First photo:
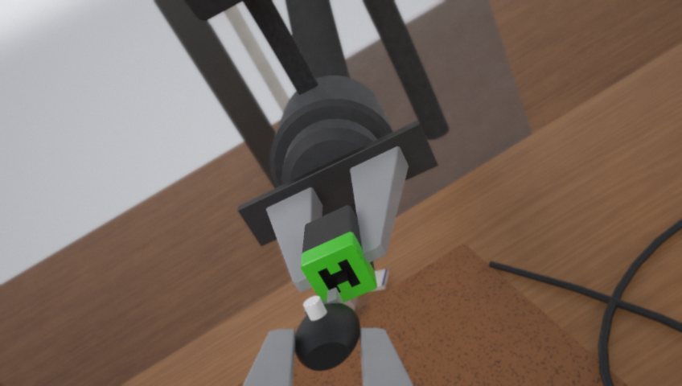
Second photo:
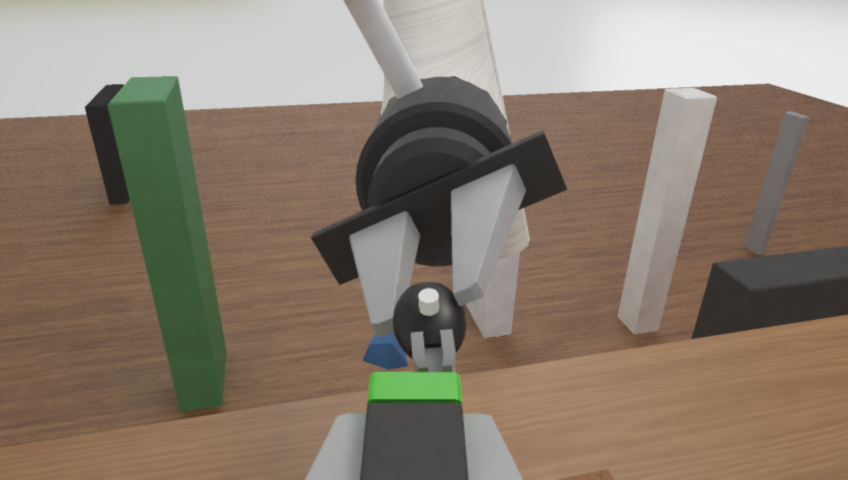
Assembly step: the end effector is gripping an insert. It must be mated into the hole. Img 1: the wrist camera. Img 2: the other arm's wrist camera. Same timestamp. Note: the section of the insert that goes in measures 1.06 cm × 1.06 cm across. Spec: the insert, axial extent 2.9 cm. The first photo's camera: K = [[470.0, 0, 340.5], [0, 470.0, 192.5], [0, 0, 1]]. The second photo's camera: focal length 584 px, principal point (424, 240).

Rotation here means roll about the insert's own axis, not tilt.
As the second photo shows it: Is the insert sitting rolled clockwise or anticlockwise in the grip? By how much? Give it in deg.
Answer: 24° clockwise
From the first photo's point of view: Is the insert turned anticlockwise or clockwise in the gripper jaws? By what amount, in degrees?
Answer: 24° anticlockwise
